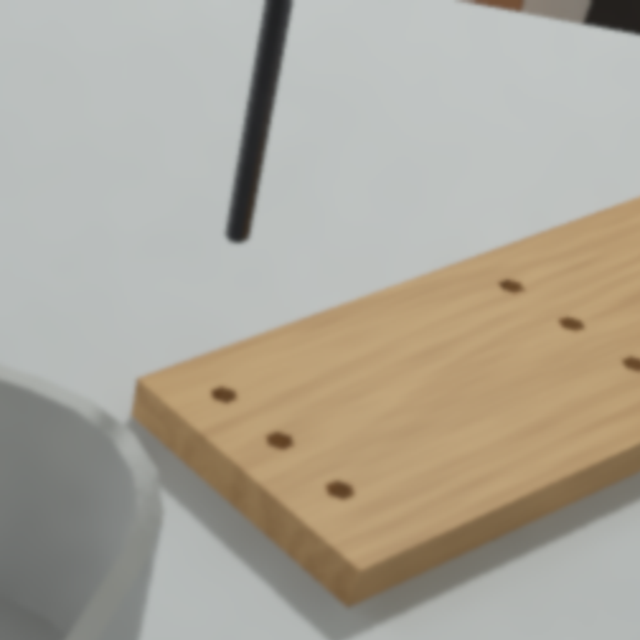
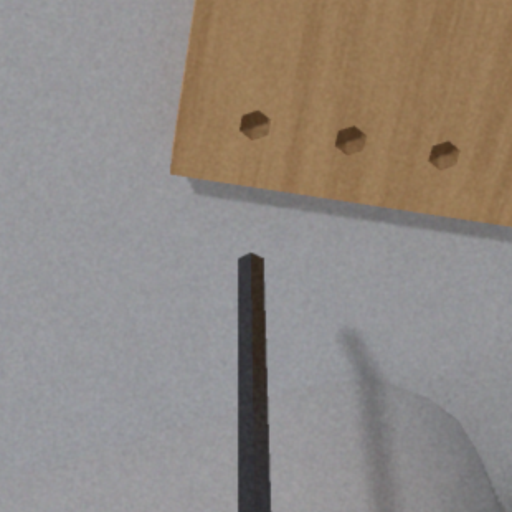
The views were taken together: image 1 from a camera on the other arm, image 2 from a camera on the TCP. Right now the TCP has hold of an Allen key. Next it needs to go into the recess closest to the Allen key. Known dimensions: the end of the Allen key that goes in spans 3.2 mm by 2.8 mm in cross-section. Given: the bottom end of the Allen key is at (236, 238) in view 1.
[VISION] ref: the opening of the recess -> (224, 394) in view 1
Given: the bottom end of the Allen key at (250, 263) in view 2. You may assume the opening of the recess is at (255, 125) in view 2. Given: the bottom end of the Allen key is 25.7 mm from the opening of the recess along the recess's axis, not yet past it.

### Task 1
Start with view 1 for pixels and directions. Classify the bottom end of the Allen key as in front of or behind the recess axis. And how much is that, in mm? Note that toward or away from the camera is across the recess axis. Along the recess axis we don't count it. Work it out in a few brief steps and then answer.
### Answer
View 1: leading end at (236, 238), recess at (224, 394)
View 2: leading end at (250, 263), recess at (255, 125)
Let g be the gap along the axis, d the offset away from view 1's camera, and s the offset to the right in view 1
s ≈ -2.5 mm
In view 1 it looks 19.6 mm out along the axis: 0.82 g + 0.58 d = 19.6
In view 2 it looks 14.5 mm out along the axis: 0.45 g - 0.75 d - 0.48 s = 14.5
Solving: g = 25.6 mm, d = -2.4 mm
Answer: 2.4 mm in front

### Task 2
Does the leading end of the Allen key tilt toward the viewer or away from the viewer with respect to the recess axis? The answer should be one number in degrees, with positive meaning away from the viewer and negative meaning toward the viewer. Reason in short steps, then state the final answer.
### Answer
If it were straight, the Allen key would be seen about 61° from end-on
It's seen about 59° from end-on
Its tail end leans 61 - 59 = 2° toward the viewer, so its leading end points away from the viewer
Answer: 2
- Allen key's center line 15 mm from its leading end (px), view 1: (256, 128)
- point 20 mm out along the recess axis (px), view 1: (250, 270)
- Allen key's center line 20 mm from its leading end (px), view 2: (252, 383)
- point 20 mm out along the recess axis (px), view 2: (257, 209)
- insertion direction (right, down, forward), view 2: [-0.03, -0.61, 0.79]
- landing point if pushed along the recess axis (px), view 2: (249, 150)
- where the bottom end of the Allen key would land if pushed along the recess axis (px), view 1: (203, 401)

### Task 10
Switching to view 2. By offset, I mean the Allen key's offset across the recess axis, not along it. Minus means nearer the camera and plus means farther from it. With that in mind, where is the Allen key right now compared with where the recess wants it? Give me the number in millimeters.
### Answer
+3.4 mm

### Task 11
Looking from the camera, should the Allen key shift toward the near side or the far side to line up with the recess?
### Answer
Near side
